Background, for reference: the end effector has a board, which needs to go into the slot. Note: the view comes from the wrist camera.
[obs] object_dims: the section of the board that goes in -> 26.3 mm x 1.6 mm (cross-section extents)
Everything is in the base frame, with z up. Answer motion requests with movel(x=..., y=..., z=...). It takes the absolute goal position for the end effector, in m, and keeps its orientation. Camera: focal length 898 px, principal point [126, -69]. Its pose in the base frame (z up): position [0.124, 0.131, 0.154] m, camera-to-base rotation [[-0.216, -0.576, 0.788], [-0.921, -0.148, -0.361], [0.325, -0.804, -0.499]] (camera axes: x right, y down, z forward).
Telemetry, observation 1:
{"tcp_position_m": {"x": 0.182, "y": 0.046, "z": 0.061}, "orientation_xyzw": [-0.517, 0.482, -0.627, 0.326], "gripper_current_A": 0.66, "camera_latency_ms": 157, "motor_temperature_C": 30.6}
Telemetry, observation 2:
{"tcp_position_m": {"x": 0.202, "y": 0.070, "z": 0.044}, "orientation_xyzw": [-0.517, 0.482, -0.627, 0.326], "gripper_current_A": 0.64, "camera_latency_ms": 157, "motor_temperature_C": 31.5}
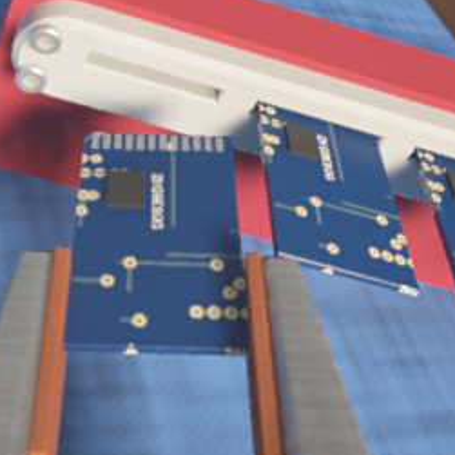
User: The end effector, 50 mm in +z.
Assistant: movel(x=0.202, y=0.070, z=0.094)

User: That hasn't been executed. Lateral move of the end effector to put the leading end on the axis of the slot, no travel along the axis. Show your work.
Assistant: Now at {"x": 0.202, "y": 0.070, "z": 0.044}
Move by {"x": 0.000, "y": 0.000, "z": -0.002}
x: 0.202 + 0.000 = 0.202
y: 0.070 + 0.000 = 0.070
z: 0.044 - 0.002 = 0.042
Answer: movel(x=0.202, y=0.070, z=0.042)
